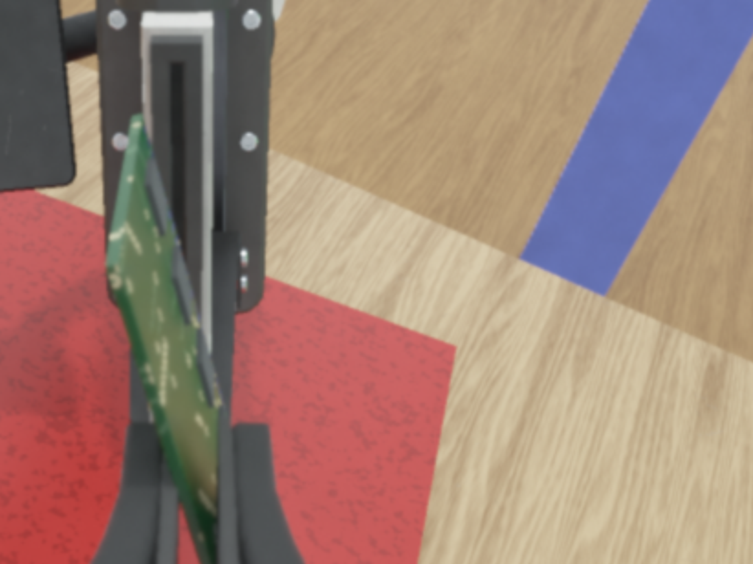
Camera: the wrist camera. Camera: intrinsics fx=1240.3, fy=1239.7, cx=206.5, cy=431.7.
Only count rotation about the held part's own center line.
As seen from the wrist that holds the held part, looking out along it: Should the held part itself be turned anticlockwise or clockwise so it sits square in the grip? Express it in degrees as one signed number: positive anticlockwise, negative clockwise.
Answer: -14.6
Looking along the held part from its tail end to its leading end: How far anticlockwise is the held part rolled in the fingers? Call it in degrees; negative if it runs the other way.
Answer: 14.6
